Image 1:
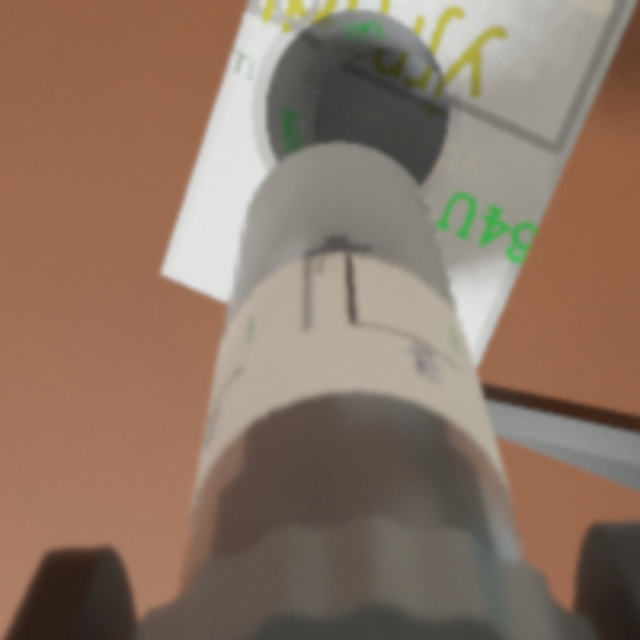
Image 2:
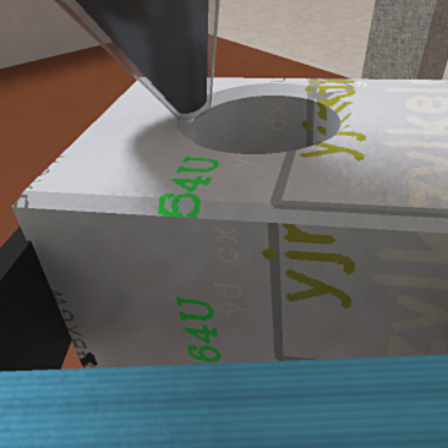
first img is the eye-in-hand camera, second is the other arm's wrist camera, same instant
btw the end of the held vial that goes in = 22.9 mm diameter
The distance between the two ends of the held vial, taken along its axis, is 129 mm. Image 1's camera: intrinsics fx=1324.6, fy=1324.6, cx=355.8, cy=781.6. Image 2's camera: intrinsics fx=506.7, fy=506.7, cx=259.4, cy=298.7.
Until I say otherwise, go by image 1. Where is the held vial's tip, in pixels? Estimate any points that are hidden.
(336, 205)
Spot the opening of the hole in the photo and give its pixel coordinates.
(355, 114)
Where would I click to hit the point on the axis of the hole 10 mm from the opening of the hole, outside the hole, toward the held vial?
(348, 111)
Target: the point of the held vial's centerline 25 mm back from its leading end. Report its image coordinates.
(338, 261)
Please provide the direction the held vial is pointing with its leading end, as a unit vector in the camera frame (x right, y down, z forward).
[-0.02, -0.60, 0.80]
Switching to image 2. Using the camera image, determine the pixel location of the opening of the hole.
(263, 114)
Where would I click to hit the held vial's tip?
(193, 109)
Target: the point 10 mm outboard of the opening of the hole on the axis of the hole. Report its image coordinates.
(260, 43)
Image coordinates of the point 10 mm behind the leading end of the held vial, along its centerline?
(168, 43)
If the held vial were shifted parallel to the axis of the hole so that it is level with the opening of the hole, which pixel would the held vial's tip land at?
(194, 117)
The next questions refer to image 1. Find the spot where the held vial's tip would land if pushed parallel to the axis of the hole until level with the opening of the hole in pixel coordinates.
(337, 205)
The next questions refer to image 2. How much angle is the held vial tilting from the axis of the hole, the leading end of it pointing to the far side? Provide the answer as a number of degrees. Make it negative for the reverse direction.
7.5
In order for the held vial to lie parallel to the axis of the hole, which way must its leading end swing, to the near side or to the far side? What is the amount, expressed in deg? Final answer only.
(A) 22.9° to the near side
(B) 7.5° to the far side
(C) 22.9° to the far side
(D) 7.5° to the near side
D
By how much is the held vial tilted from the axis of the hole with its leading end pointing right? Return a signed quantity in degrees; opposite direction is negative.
11.4
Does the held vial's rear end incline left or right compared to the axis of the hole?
left
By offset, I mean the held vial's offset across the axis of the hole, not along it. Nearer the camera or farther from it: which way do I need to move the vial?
Nearer the camera.
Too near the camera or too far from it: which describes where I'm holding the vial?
Too far from it.
